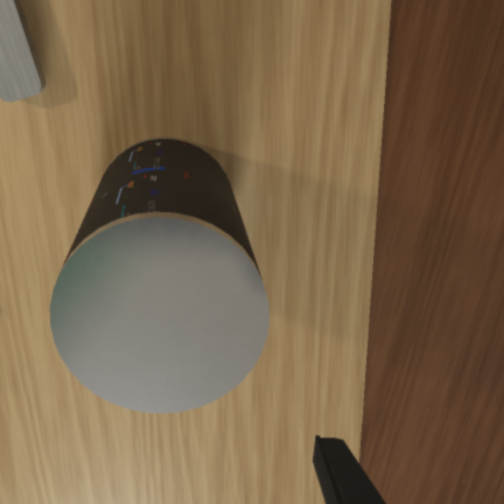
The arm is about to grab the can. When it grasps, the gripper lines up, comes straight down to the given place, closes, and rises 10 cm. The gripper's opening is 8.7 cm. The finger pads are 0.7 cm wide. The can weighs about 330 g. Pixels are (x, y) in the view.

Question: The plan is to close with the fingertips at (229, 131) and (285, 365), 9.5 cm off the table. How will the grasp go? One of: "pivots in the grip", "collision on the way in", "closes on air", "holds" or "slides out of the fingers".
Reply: slides out of the fingers
